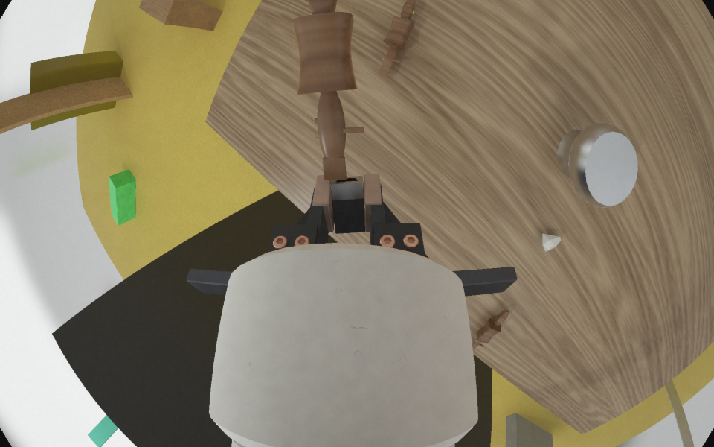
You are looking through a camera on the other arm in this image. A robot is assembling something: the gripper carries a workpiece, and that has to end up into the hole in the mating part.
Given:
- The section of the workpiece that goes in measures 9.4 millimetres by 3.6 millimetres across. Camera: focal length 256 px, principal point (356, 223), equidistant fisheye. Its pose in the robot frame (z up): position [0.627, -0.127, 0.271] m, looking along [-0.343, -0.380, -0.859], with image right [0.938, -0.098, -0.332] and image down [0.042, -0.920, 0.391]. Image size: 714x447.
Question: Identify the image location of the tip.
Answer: (335, 178)

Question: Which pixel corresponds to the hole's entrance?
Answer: (346, 179)

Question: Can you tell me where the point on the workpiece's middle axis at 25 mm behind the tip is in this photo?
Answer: (330, 119)

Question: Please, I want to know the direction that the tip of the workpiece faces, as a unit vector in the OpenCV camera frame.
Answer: [0.05, 0.86, 0.51]

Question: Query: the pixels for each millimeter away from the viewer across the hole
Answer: 0.8

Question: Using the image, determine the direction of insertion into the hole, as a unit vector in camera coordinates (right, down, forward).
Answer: [0.05, 0.86, 0.51]

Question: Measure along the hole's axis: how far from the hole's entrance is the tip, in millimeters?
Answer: 1.2 mm

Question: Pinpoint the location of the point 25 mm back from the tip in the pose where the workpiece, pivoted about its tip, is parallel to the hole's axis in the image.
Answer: (330, 119)

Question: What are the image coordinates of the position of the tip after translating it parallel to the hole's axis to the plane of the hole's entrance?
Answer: (336, 181)

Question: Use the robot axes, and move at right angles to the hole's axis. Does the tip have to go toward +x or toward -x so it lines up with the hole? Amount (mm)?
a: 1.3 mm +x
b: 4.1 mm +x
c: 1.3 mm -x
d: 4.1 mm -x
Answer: b

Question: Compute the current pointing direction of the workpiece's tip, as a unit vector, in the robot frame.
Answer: [-0.09, -0.99, -0.12]

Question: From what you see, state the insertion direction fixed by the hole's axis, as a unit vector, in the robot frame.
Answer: [-0.09, -0.99, -0.12]

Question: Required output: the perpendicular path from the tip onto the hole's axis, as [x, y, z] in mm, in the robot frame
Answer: [4.1, -0.1, -2.1]

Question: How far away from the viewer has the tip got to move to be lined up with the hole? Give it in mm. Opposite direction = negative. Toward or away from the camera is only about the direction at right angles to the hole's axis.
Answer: +0.3

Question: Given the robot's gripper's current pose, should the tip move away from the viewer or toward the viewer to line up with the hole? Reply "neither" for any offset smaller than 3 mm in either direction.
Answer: neither

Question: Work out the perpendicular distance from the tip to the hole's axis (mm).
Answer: 4.6
